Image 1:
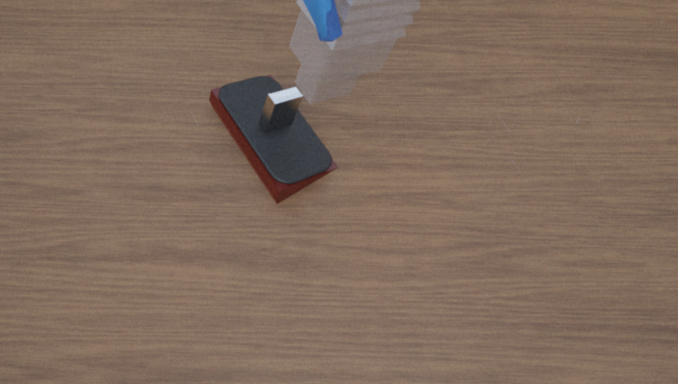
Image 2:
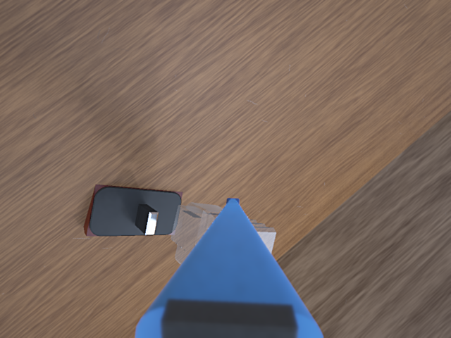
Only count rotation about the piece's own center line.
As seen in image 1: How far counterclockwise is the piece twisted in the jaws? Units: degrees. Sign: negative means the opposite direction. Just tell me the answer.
-17.8
